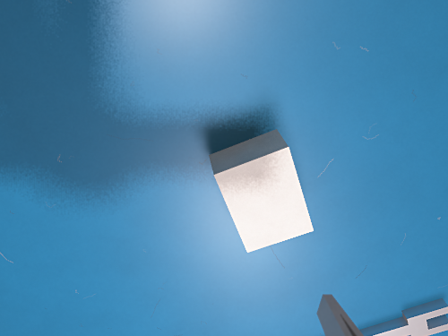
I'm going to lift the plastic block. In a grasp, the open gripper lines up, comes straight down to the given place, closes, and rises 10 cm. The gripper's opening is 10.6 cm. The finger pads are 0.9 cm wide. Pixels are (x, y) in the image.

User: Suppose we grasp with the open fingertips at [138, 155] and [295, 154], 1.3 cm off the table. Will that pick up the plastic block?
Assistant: No
